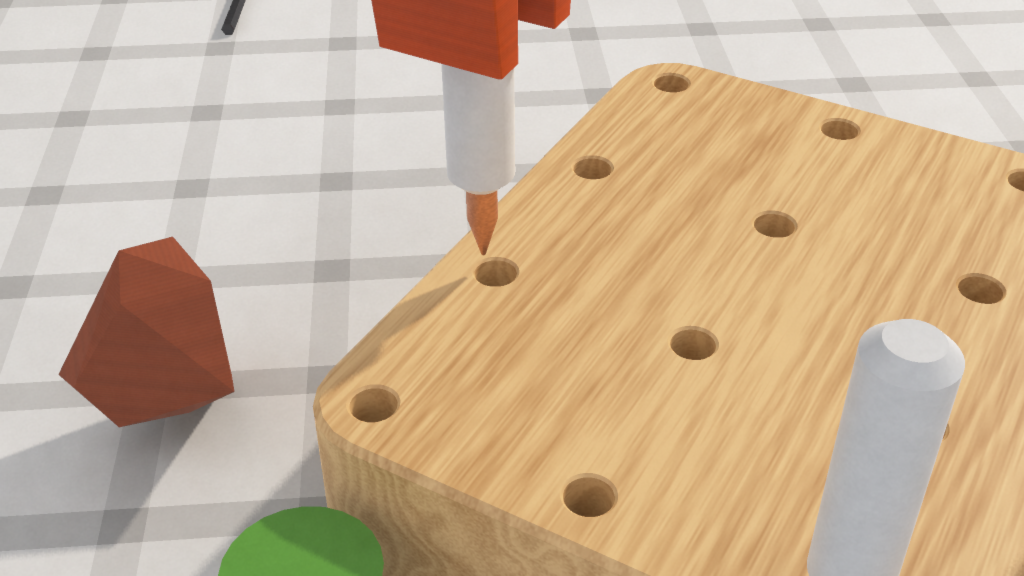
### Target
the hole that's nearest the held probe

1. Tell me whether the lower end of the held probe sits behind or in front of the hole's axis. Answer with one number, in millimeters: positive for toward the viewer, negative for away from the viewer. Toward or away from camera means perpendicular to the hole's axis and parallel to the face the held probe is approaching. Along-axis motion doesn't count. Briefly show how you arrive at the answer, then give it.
Leading end at (483, 253), hole at (495, 271)
Gap along the axis ≈ 2.8 mm
Pushed straight in, it lands at (483, 267)
Its miss has a component of 4.4 px away from the viewer
Scale that way ≈ 3.78 px/mm
Offset = 4.4 / 3.78 = 1.2 mm
=> -1.2
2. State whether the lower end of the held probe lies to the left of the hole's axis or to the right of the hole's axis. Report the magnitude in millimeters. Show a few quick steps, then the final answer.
Leading end at (483, 253), hole at (495, 271)
Gap along the axis ≈ 2.8 mm
Pushed straight in, it lands at (483, 267)
Its miss has a component of 11.7 px to the left
Scale that way ≈ 6.05 px/mm
Offset = 11.7 / 6.05 = 1.9 mm
=> left, 1.9 mm
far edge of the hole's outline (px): (495, 258)
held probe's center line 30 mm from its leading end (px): (478, 96)
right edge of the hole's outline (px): (516, 271)
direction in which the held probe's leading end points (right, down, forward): [0.01, 0.76, 0.65]
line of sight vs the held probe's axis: 51°
